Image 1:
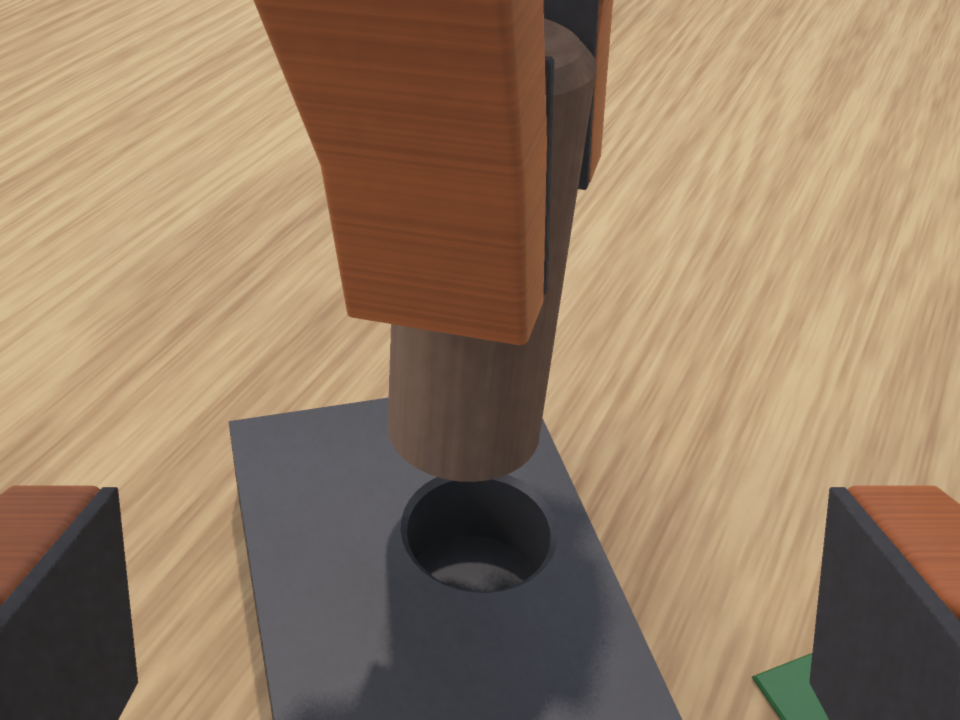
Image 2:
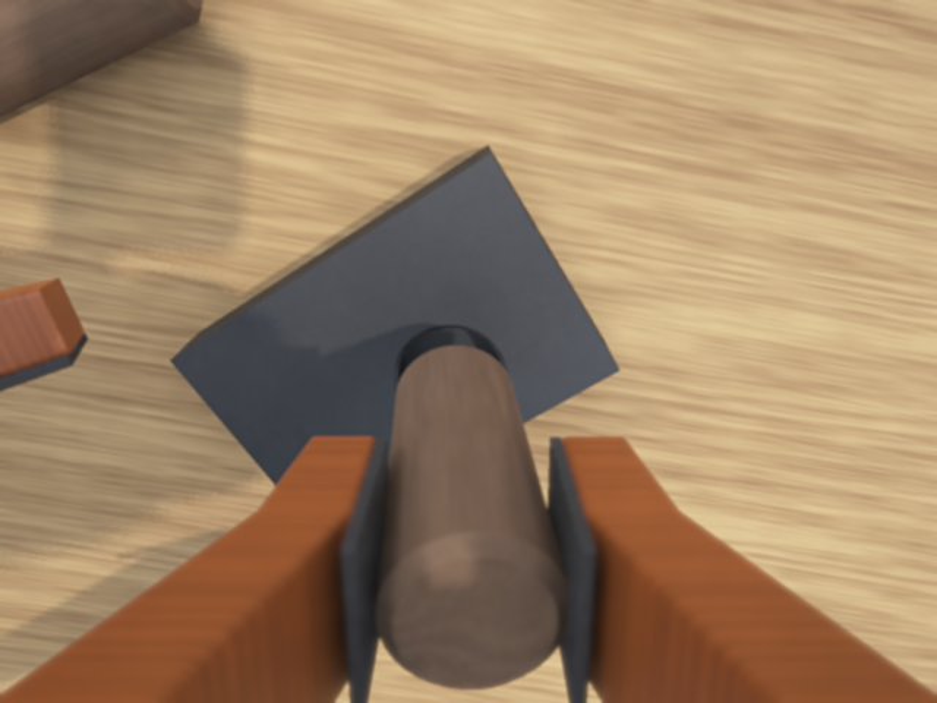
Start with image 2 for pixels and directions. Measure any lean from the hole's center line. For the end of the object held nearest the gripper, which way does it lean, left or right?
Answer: right
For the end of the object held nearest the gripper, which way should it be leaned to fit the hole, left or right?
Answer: left
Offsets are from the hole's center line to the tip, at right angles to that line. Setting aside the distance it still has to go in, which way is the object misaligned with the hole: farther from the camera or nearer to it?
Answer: Nearer
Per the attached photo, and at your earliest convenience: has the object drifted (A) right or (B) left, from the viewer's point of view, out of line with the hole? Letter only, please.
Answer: A
